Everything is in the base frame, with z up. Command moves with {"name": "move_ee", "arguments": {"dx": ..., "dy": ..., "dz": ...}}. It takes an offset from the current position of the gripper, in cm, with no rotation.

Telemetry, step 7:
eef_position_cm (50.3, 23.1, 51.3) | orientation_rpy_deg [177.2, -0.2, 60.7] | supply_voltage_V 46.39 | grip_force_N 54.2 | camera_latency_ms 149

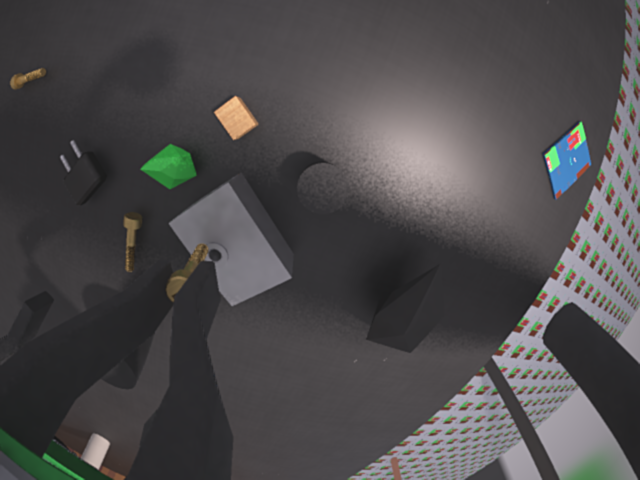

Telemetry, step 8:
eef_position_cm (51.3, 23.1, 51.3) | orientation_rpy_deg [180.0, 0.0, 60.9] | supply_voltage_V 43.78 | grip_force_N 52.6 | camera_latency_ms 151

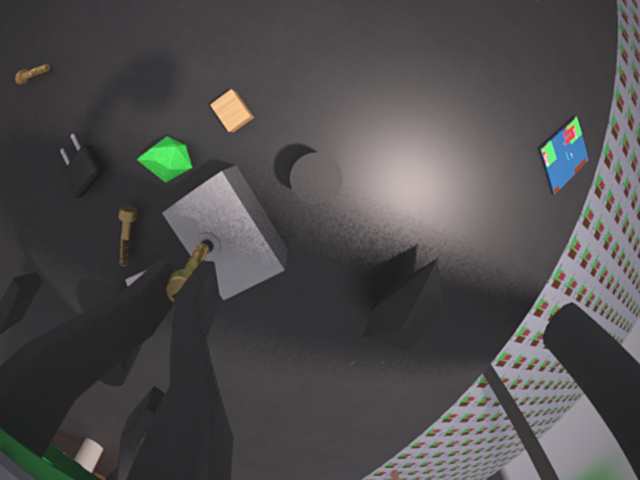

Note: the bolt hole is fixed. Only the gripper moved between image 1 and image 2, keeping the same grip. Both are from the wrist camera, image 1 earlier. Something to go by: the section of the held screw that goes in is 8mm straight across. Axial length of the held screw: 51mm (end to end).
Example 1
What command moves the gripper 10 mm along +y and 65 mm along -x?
{"name": "move_ee", "arguments": {"dx": -6.5, "dy": 1.0, "dz": 0.0}}
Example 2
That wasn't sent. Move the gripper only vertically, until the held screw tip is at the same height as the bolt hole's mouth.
{"name": "move_ee", "arguments": {"dx": 0.0, "dy": 0.0, "dz": -0.6}}
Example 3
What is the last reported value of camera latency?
151 ms
